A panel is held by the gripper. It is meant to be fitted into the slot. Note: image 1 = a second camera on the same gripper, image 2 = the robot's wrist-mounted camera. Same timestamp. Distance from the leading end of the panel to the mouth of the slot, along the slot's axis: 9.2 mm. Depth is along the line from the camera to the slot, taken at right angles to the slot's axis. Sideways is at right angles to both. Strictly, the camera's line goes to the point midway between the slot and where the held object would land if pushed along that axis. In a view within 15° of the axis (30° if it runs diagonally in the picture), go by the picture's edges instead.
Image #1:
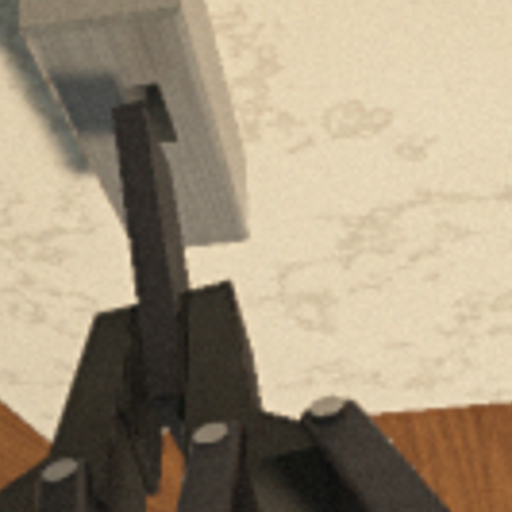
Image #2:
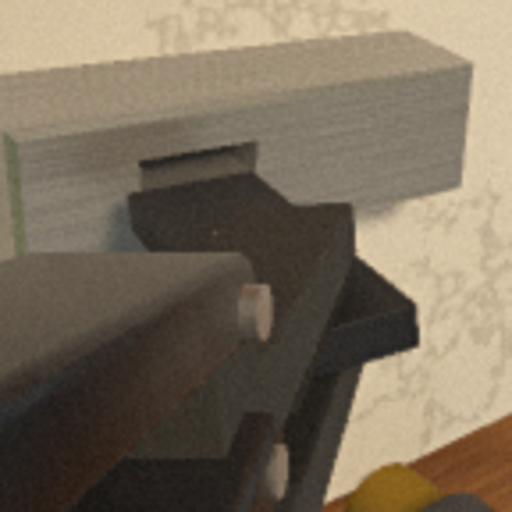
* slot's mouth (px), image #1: (152, 115)
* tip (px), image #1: (141, 138)
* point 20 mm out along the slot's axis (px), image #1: (152, 198)
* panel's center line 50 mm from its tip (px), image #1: (173, 347)
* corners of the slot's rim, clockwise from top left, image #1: (122, 87), (158, 82), (179, 141), (146, 144)
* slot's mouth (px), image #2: (200, 168)
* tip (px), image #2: (192, 198)
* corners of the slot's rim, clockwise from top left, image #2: (139, 161), (257, 140), (256, 174), (140, 198)
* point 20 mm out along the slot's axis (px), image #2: (253, 211)
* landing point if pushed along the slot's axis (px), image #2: (170, 178)
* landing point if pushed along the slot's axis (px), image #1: (141, 100)
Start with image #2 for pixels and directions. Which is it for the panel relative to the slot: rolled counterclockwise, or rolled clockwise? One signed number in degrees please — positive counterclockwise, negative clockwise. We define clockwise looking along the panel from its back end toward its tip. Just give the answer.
2.9
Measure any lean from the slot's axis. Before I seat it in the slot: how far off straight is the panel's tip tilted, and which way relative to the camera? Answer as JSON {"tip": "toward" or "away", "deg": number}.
{"tip": "away", "deg": 12.3}
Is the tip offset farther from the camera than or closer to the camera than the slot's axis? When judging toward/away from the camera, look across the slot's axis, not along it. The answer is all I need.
closer
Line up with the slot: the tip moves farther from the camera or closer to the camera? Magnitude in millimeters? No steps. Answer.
farther, 3.1 mm
